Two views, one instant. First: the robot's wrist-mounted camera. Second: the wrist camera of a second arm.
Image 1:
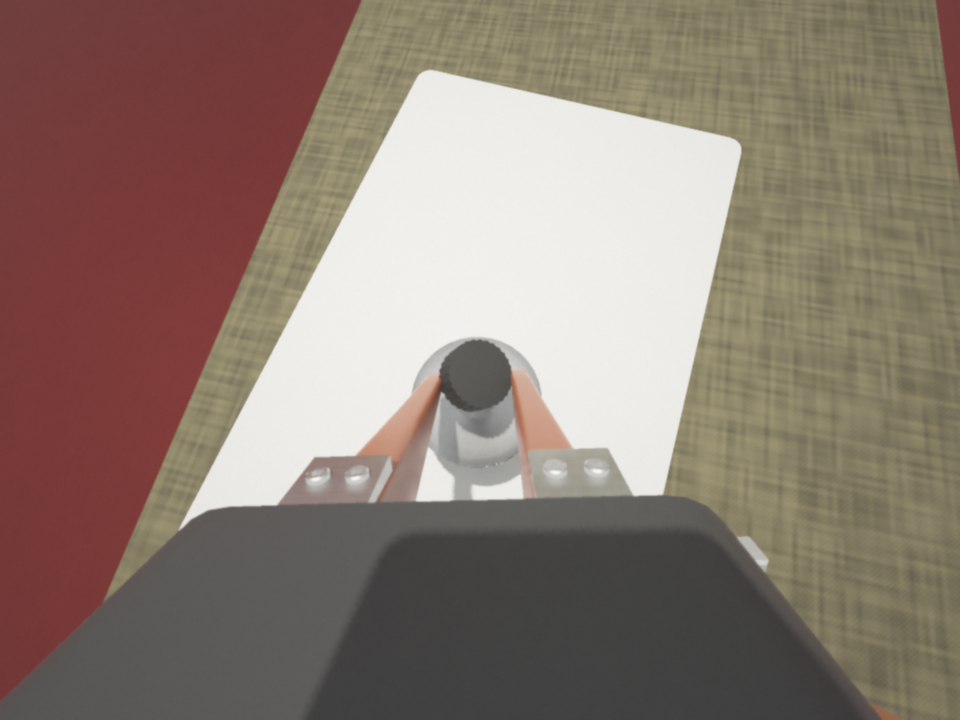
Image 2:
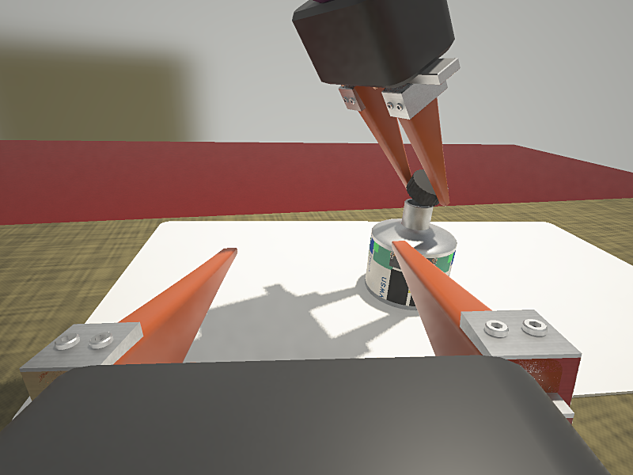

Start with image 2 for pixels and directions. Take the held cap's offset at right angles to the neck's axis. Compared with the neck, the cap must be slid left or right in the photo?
Left
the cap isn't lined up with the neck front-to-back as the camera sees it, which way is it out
back, away from the camera
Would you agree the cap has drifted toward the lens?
No
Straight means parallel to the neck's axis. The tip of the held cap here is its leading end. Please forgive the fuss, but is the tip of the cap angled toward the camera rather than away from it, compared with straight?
No
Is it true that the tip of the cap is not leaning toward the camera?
Yes
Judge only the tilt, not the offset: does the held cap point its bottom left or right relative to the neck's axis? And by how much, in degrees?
Left, 19°
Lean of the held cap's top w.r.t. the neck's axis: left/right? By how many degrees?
Right, 19°
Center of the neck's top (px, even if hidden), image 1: [471, 387]
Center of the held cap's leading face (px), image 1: [469, 378]
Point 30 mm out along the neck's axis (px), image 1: [465, 372]
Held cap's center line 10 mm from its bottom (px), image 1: [479, 374]
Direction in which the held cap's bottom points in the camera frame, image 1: [-0.42, 0.24, 0.88]
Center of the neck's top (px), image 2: [419, 202]
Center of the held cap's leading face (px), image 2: [423, 193]
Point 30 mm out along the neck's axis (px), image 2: [425, 166]
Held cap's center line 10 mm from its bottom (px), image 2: [429, 184]
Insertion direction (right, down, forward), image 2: [-0.05, 0.91, 0.41]
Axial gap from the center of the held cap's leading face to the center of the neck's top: 7.7 mm
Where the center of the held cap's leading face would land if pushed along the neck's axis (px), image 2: [421, 202]
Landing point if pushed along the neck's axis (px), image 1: [471, 382]
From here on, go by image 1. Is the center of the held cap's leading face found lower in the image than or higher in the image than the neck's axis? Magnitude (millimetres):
Higher, 2.6 mm
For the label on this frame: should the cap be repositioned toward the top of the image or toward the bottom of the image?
Bottom
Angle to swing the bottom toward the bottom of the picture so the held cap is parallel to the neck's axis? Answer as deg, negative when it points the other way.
+1
